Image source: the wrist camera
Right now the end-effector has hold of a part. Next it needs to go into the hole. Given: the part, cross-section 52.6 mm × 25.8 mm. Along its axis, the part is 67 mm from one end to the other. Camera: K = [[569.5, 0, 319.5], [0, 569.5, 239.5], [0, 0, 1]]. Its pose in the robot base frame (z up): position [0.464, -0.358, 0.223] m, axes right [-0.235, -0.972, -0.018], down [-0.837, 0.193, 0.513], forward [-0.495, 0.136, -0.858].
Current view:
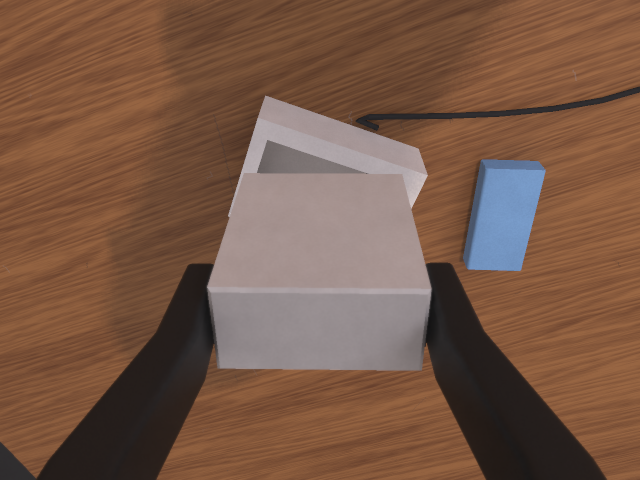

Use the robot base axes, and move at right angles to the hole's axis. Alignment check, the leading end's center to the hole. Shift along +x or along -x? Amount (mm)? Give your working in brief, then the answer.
Move right ≈ 0.2 mm, along [-0.26, -0.97, 0.00]
Move to the far side ≈ 16.0 mm, along [-0.97, 0.26, 0.00]
x: 0.2 × -0.26 + 16.0 × -0.97 = -15.6 mm
Final answer: 15.6 mm -x

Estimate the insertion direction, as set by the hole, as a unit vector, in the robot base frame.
[0.00, 0.00, -1.00]

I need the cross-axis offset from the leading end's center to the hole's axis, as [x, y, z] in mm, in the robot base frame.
[-15.5, 3.9, 0.0]

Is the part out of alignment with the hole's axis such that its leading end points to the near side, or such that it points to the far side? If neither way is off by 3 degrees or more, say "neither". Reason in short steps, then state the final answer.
Leading end at (322, 206)
50 mm back along its center line: (320, 292)
If it were straight, that would be at (320, 292)
The difference has a component of 0.0 px to the far side
At about 3.01 px/mm, that's 0.0 / 3.01 = 0.0 mm
Its tail end leans asin(0.0 / 50) = 0° that way
Final answer: neither

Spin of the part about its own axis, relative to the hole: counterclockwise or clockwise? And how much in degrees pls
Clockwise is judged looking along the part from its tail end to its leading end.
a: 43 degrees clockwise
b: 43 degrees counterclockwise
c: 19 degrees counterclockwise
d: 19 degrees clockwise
c

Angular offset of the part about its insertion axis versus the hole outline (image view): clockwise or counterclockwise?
counterclockwise

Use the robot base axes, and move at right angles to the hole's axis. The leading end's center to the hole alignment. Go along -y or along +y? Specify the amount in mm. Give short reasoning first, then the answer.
Move right ≈ 0.2 mm, along [-0.26, -0.97, 0.00]
Move to the far side ≈ 16.0 mm, along [-0.97, 0.26, 0.00]
y: 0.2 × -0.97 + 16.0 × 0.26 = 4.0 mm
Final answer: 4.0 mm +y

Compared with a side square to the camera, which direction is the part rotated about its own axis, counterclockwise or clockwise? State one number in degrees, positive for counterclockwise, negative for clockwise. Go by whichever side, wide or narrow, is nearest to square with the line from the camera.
2

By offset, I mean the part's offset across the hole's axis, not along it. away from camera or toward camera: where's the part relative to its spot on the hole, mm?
toward camera, 16.0 mm

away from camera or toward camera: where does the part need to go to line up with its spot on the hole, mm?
away from camera, 16.0 mm

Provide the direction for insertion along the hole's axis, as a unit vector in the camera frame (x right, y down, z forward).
[0.02, -0.51, 0.86]

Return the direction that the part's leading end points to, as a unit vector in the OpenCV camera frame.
[0.02, -0.51, 0.86]

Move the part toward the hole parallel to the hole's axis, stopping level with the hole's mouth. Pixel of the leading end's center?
(324, 161)
